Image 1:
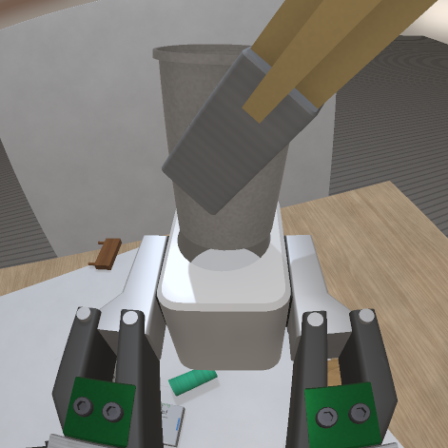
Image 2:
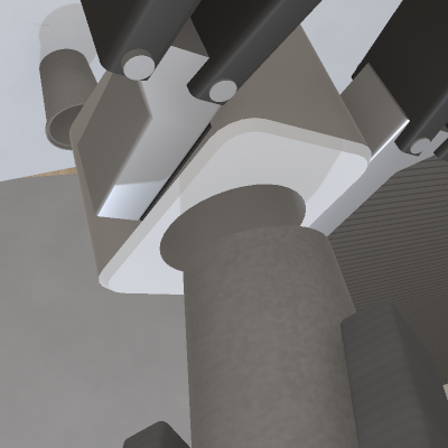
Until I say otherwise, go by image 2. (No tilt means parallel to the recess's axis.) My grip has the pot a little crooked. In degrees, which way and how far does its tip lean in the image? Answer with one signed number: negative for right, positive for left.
-8°
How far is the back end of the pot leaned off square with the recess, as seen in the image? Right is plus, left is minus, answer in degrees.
-8°
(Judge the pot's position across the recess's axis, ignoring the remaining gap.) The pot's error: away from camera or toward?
Toward the camera.
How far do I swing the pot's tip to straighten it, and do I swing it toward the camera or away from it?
3°, away from the camera
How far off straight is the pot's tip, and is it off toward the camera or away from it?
3°, toward the camera
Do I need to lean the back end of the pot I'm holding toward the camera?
Yes.
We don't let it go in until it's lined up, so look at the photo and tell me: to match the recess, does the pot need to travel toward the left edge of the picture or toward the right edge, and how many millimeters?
Toward the left edge, 2.3 mm
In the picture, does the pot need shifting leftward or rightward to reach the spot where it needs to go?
It needs shifting leftward.
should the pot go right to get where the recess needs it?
no
